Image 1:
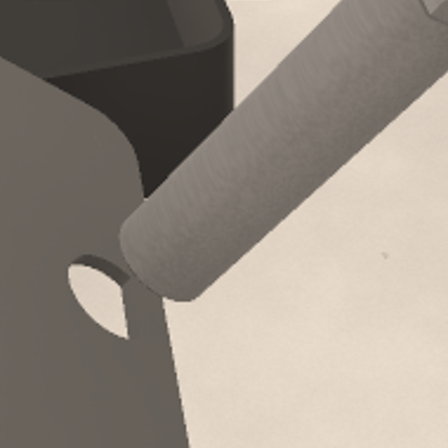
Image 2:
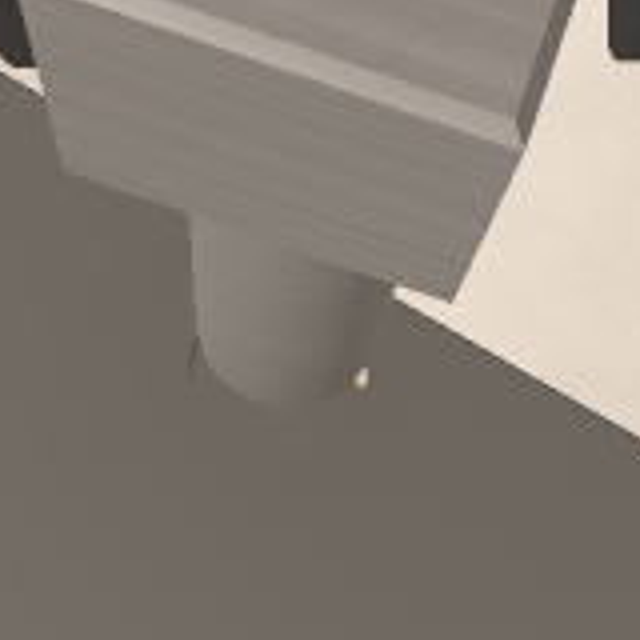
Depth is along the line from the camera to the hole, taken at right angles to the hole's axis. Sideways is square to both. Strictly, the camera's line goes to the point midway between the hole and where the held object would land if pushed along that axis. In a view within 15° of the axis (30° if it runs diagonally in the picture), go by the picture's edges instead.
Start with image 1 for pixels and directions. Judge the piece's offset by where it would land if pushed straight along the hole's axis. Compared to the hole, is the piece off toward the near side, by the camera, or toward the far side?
Toward the far side, 0.8 mm.
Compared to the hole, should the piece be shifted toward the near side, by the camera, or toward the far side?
Toward the near side, 0.8 mm.
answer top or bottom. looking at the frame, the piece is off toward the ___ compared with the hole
bottom
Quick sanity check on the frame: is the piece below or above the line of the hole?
Below
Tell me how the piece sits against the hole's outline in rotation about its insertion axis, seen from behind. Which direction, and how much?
Counterclockwise, 13 degrees
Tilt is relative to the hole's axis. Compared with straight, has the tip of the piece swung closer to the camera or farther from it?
farther
